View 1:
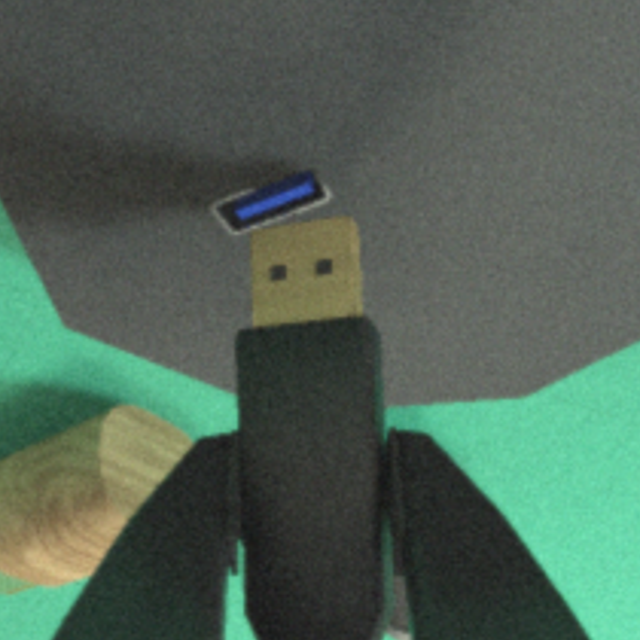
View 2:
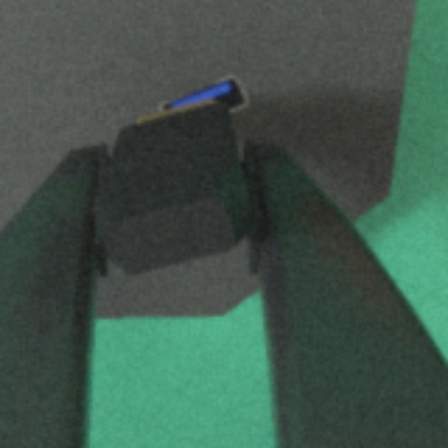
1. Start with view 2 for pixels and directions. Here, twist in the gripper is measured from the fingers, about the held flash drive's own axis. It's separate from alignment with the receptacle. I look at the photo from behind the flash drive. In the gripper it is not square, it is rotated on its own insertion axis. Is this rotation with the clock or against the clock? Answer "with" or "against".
against

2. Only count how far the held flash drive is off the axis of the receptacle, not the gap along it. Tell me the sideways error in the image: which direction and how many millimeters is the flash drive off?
Left, 3.7 mm

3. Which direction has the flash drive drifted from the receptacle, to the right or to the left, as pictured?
It has drifted to the left.

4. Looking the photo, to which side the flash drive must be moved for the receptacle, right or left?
Right

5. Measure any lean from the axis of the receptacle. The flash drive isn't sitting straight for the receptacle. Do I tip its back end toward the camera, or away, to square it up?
Away

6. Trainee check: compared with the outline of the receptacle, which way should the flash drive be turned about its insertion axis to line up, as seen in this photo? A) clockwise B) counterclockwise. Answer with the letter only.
B

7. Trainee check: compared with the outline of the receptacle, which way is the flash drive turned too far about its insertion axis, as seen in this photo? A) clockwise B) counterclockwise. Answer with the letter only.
A
